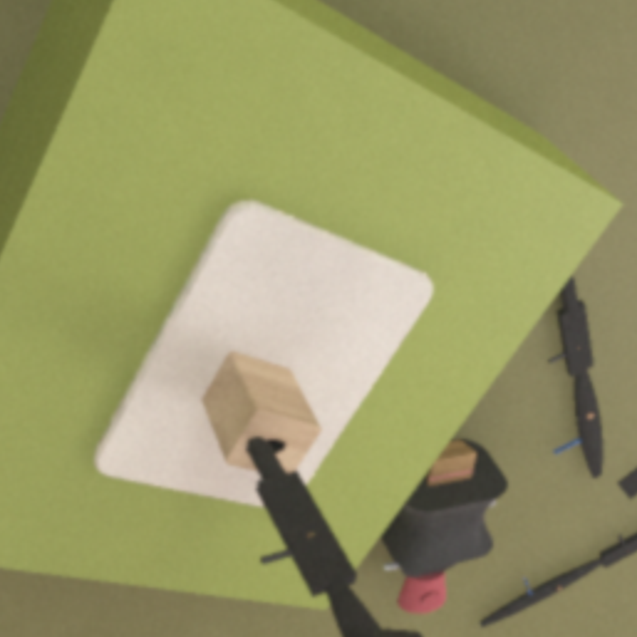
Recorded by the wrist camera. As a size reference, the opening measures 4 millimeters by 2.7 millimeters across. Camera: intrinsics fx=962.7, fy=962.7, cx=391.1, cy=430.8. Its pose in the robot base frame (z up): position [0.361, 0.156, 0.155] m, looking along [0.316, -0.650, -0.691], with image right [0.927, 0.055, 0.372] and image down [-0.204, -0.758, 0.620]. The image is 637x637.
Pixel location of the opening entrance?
(274, 445)
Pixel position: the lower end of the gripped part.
(254, 440)
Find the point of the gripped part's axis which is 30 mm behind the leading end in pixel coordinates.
(338, 592)
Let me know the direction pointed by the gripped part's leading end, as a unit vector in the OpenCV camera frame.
[-0.46, -0.66, 0.60]
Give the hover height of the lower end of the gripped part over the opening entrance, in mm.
0.9 mm
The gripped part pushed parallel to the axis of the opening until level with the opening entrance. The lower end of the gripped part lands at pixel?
(252, 436)
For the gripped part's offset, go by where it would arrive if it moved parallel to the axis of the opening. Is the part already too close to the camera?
Yes
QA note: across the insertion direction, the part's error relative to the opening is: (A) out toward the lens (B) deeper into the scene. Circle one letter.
A
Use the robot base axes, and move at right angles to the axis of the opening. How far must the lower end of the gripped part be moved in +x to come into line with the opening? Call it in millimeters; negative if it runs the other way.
3.3
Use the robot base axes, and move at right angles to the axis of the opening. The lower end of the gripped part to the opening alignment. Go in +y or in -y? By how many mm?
-y, 2.8 mm
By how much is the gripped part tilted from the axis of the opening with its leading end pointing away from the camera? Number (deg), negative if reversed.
-6
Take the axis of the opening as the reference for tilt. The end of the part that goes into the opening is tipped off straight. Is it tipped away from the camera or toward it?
toward
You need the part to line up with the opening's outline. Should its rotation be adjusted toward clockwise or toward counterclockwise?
It should be adjusted toward clockwise.
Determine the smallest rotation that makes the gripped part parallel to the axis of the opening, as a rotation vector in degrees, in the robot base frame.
[-5, -6, 0]
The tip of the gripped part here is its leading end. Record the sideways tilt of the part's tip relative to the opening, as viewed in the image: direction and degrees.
Left, 4°
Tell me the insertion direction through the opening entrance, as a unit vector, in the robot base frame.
[0.00, 0.00, -1.00]
